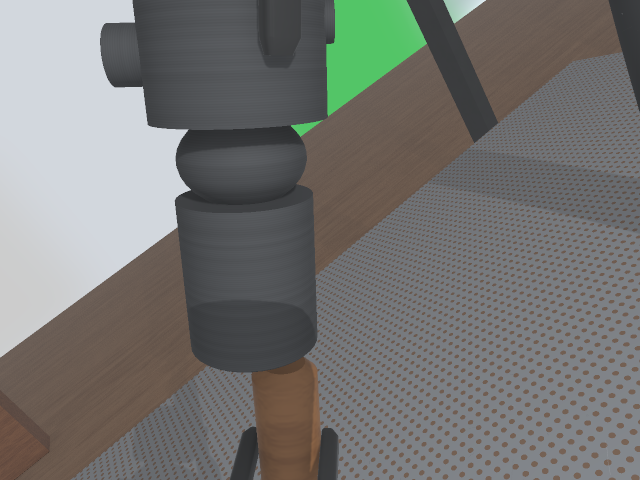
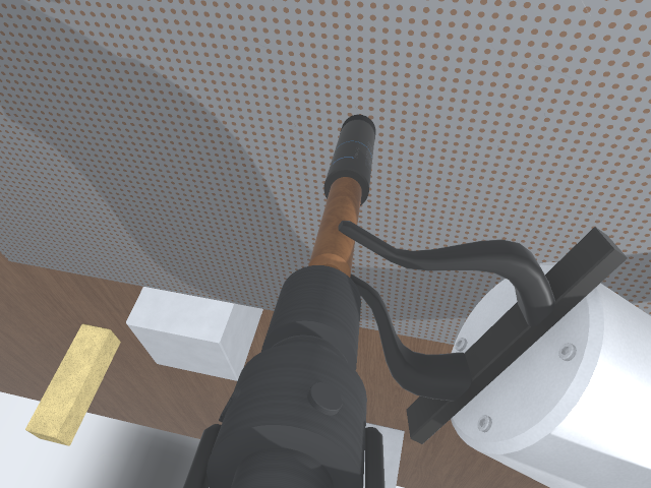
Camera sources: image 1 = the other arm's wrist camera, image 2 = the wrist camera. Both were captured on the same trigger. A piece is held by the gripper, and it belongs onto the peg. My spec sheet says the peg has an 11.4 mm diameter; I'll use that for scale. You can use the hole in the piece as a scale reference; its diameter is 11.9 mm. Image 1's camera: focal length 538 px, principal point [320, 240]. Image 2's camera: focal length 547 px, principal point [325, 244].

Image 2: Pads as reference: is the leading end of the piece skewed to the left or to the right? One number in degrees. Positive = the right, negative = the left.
2
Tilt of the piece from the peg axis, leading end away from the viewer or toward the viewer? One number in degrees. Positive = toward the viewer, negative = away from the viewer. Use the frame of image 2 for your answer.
-1
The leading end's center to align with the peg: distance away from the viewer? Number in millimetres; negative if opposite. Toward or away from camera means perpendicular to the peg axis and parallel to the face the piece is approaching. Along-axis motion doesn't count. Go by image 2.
-4.4
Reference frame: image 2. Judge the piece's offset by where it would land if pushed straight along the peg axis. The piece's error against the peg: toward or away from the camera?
Away
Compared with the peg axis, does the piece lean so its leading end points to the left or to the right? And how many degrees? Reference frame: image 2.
1° left
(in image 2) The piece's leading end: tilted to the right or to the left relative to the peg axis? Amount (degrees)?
1° left
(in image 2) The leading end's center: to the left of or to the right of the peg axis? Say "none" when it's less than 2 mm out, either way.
none
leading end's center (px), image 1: [255, 339]
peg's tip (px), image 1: [283, 362]
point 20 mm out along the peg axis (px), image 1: [275, 252]
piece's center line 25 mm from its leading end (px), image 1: [244, 193]
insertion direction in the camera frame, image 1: [0.05, 0.95, 0.31]
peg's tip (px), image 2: [328, 276]
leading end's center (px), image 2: [320, 300]
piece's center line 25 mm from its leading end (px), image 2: [308, 362]
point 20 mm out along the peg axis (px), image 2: [318, 320]
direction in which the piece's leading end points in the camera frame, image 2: [0.10, -0.44, 0.89]
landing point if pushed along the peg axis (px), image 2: [322, 290]
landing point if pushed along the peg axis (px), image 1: [257, 366]
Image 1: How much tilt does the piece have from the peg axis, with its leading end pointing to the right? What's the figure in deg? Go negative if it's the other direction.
-1
